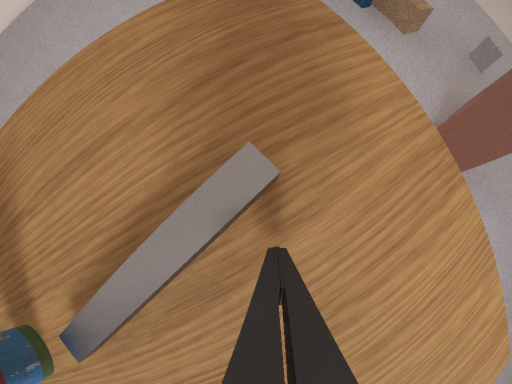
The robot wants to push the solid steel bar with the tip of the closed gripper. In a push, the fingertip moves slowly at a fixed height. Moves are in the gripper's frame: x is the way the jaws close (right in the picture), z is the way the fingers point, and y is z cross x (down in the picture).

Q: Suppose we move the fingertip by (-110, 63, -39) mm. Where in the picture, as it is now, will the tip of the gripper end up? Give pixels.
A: (91, 352)

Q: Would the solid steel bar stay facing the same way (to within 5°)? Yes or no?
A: Yes

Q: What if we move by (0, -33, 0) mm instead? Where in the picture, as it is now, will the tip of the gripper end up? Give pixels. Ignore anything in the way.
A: (281, 191)
